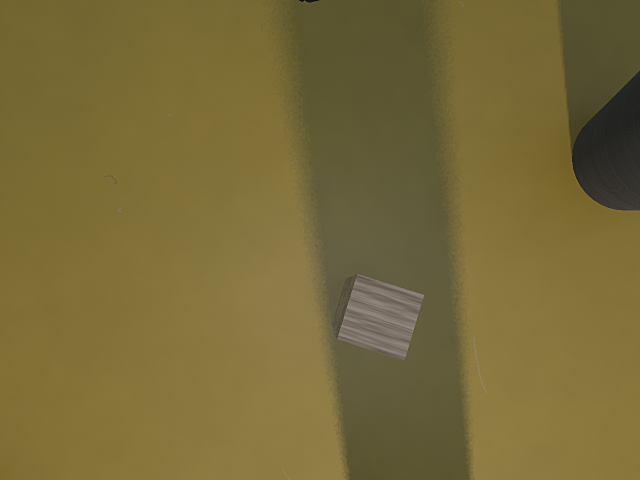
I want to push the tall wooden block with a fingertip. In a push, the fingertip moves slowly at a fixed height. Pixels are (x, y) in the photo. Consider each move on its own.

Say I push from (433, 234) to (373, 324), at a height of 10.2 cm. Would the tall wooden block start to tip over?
Yes

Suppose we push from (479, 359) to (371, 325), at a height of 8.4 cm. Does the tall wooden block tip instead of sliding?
Yes
